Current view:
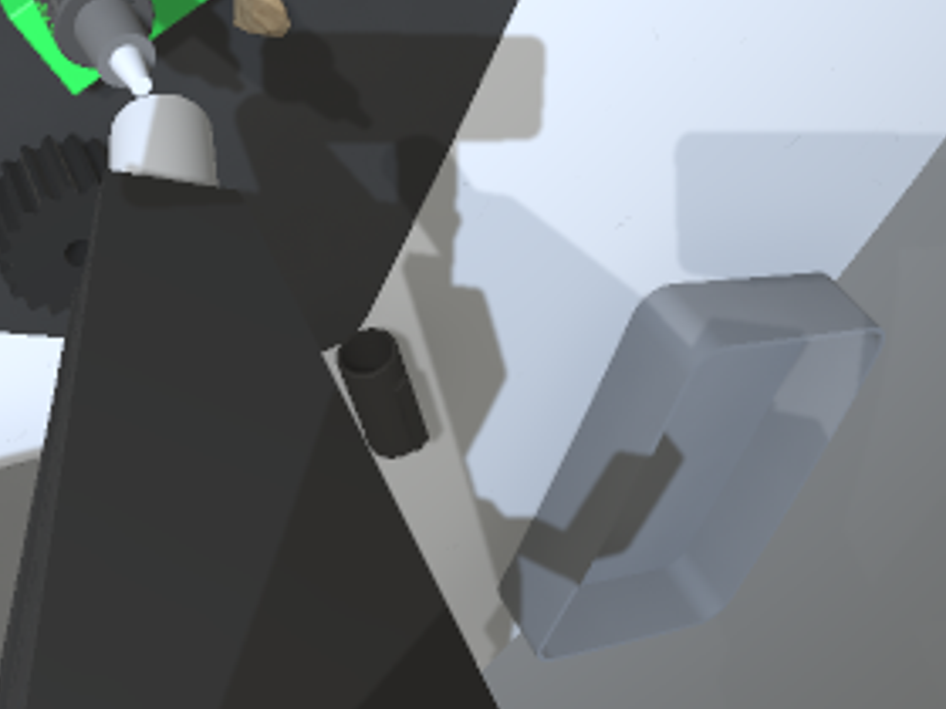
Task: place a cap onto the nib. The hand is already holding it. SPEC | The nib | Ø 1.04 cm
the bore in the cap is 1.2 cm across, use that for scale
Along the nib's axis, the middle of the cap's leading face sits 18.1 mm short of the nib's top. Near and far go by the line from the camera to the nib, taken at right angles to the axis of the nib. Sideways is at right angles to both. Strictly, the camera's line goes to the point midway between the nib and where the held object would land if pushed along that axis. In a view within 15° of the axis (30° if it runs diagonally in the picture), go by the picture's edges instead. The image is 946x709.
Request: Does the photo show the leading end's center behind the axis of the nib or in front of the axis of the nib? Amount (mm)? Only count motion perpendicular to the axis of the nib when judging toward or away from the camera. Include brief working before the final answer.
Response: Leading end at (161, 135), nib at (141, 86)
Gap along the axis ≈ 18.1 mm
Pushed straight on, it lands at (124, 72)
Its miss has a component of 21.0 px toward the viewer
Scale that way ≈ 5.59 px/mm
Offset = 21.0 / 5.59 = 3.8 mm
So: 3.8 mm in front
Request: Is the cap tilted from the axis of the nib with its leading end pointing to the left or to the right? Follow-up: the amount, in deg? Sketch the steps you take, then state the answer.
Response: Leading end at (161, 135)
10 mm back along its center line: (163, 178)
If it were straight, that would be at (184, 174)
The difference has a component of 19.6 px to the left
At about 7.65 px/mm, that's 19.6 / 7.65 = 2.6 mm
Its back end leans asin(2.6 / 10) = 15° that way, so its leading end points to the right
So: 15° right
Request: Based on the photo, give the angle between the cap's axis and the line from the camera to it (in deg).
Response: 35
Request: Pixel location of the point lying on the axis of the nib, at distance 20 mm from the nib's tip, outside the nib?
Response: (183, 157)
